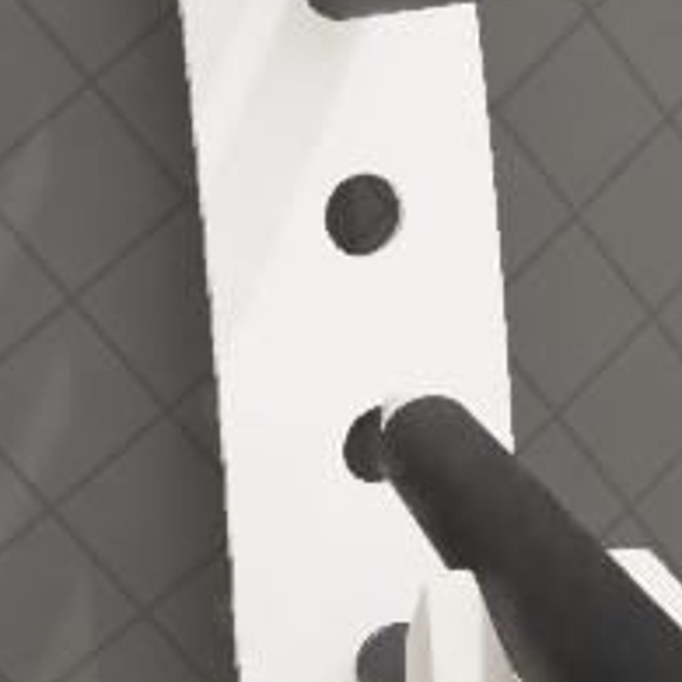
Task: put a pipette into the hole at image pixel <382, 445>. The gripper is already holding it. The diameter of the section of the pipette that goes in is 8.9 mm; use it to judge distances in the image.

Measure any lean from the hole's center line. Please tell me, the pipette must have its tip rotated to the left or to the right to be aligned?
To the left.

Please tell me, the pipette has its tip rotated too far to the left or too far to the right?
Too far to the right.

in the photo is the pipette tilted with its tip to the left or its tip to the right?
right

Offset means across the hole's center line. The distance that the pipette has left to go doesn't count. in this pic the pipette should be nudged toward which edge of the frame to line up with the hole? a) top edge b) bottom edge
b

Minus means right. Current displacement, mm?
6.6 mm

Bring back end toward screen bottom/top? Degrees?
Toward screen top, 3°

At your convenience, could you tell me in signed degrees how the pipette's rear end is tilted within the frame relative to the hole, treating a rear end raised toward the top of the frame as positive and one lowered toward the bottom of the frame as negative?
-3°
